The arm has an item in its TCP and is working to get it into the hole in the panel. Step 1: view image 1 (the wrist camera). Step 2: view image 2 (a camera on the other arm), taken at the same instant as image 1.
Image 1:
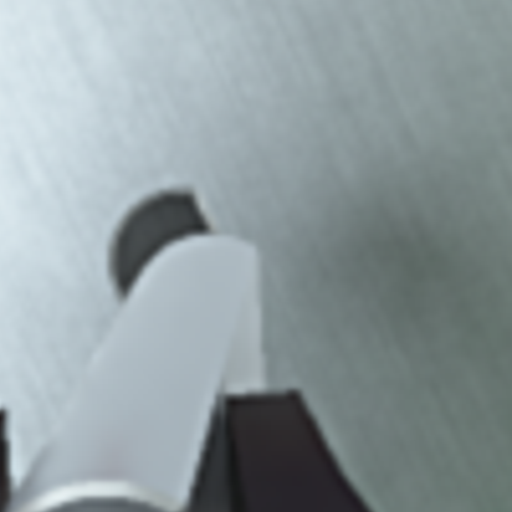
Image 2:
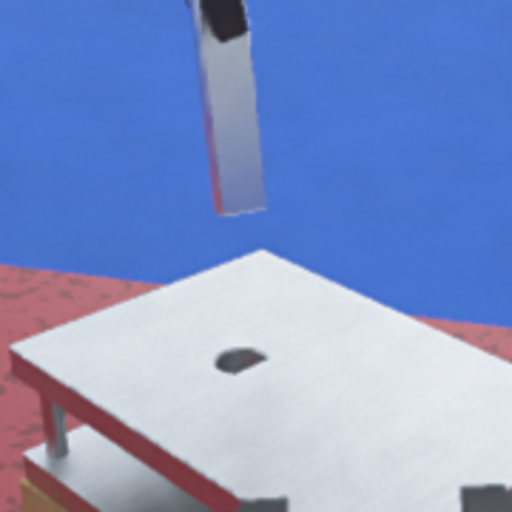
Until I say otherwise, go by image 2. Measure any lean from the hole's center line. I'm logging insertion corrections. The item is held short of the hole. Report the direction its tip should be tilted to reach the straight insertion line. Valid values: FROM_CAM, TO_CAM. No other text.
FROM_CAM

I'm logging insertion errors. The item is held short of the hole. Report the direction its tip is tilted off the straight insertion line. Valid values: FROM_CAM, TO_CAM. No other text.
TO_CAM

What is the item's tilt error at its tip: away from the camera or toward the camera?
The tip is off by 5° toward the camera.

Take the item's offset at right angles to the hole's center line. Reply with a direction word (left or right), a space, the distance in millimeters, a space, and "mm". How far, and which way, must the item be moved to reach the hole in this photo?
left 1.1 mm

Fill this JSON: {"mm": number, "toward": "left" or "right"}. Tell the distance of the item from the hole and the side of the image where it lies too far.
{"mm": 1.1, "toward": "right"}

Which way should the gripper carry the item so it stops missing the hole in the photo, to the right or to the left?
It should carry it to the left.

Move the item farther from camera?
Yes

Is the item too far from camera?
No

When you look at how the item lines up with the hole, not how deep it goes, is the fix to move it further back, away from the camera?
Yes

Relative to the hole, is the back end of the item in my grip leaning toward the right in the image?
No

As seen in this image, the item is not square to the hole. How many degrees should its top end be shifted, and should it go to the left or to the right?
4 degrees, to the right
